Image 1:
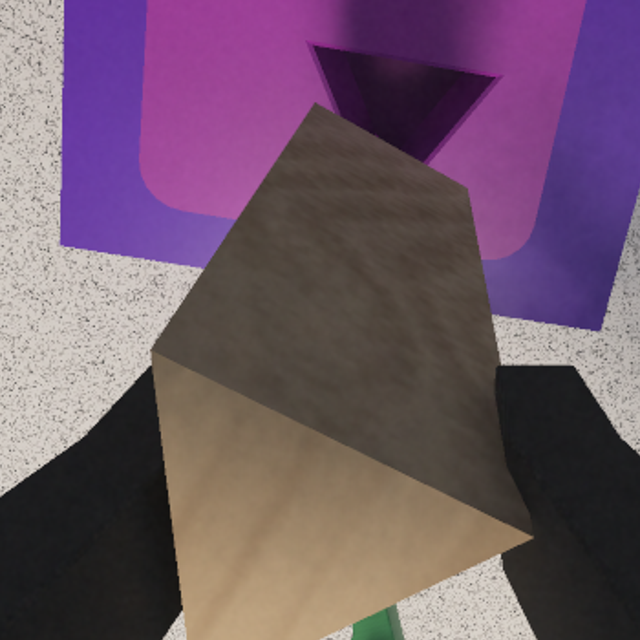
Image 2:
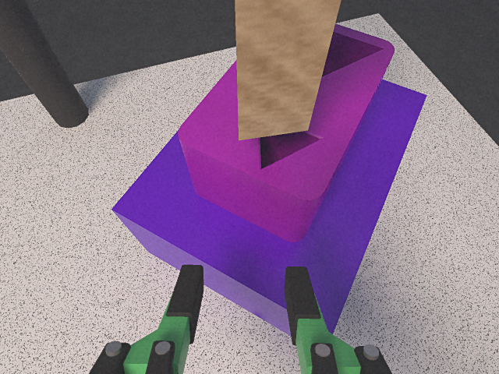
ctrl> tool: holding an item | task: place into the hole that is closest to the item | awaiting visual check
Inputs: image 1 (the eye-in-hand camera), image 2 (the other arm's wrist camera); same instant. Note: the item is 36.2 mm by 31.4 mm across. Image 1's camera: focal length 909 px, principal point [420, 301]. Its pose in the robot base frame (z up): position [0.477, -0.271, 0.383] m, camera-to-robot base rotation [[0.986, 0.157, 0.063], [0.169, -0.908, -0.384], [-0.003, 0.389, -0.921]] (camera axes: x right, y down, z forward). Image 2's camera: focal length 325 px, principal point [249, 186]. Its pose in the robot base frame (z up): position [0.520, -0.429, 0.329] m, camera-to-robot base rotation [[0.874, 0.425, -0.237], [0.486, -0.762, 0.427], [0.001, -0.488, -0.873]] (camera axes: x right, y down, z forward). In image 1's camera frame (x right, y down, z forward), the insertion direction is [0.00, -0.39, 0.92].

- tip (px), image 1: [368, 188]
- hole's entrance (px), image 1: [396, 115]
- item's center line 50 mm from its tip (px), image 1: [351, 267]
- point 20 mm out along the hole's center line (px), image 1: [393, 133]
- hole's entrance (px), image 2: [280, 138]
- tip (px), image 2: [269, 120]
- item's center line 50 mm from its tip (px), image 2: [277, 32]
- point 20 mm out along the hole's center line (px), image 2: [283, 116]
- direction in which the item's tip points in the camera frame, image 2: [-0.01, 0.51, 0.86]
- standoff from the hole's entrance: 25.9 mm
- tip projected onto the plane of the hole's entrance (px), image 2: [266, 149]
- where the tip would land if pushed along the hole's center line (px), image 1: [374, 158]

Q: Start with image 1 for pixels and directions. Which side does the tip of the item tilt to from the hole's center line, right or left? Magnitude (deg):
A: left, 0.2°

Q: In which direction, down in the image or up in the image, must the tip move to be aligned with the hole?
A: up

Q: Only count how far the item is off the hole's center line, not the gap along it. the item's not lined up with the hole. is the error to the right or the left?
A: to the left

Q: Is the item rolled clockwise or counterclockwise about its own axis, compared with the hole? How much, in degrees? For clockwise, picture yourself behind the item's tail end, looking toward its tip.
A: clockwise, 19.9°

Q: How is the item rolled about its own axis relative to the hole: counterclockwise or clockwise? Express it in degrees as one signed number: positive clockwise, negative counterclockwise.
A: 19.9

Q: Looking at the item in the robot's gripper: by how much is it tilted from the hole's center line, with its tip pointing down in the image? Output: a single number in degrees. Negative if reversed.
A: 1.3

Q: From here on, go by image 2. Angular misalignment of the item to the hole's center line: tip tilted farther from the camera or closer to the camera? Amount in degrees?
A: closer, 1.2°
